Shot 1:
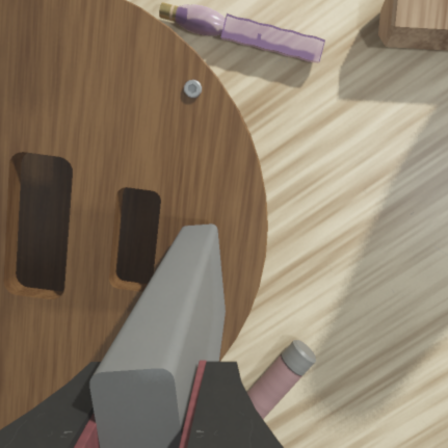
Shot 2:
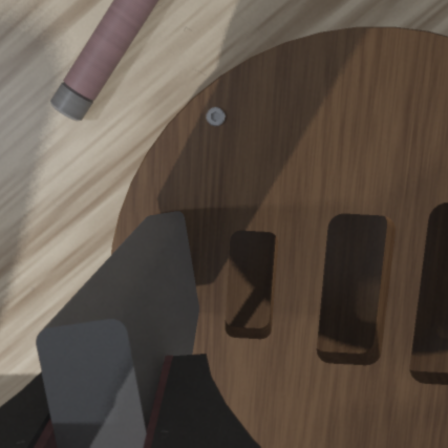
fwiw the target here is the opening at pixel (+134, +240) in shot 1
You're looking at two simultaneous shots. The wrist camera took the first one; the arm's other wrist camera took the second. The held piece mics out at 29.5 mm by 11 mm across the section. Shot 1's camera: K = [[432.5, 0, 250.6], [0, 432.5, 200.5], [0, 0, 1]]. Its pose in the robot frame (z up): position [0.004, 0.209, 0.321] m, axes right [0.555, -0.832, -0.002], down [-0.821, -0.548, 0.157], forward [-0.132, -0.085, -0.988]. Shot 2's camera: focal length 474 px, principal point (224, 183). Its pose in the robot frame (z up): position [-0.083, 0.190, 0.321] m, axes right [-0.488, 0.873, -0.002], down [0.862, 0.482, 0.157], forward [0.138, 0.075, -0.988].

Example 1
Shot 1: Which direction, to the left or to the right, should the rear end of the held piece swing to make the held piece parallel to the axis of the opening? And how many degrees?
0 degrees
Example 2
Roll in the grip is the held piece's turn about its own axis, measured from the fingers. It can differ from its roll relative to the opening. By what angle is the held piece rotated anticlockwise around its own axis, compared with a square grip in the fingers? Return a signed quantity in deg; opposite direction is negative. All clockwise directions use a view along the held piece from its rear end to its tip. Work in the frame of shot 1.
4
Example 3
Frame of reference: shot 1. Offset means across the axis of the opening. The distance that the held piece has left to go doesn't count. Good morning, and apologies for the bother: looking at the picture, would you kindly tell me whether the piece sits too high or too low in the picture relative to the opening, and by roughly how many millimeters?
Too low, by 8.9 mm
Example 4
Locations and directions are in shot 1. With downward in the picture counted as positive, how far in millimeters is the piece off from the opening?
+8.9 mm
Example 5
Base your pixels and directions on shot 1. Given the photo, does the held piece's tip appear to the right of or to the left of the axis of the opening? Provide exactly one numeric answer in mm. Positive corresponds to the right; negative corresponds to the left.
21.2
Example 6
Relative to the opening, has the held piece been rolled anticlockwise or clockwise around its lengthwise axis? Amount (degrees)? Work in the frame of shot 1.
12 degrees anticlockwise
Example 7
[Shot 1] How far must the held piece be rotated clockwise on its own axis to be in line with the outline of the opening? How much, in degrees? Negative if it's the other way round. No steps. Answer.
12
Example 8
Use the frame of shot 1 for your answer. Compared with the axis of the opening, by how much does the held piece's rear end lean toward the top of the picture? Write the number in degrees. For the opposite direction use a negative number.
-2
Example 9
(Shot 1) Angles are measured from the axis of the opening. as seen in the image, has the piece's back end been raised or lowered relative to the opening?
it's been lowered.
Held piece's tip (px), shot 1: (203, 272)
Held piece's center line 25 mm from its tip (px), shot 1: (192, 309)
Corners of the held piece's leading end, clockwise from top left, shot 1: (179, 226), (217, 223), (225, 316), (190, 319)
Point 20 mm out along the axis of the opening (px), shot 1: (114, 259)
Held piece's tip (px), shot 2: (172, 265)
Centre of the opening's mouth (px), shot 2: (251, 285)
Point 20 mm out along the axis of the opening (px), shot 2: (255, 316)
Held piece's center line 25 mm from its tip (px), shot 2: (158, 298)
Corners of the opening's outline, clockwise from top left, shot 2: (230, 229), (279, 232), (270, 339), (224, 337)
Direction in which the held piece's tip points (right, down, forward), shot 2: [0.01, -0.11, 0.99]
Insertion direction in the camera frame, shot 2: [0.00, -0.16, 0.99]
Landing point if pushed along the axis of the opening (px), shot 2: (173, 261)
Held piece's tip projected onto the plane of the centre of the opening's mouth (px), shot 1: (204, 268)
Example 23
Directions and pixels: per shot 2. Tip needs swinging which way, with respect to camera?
Toward the camera.
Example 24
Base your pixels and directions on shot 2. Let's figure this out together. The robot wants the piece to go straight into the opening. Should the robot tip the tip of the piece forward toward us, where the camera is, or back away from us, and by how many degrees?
Forward toward us, 2 degrees.
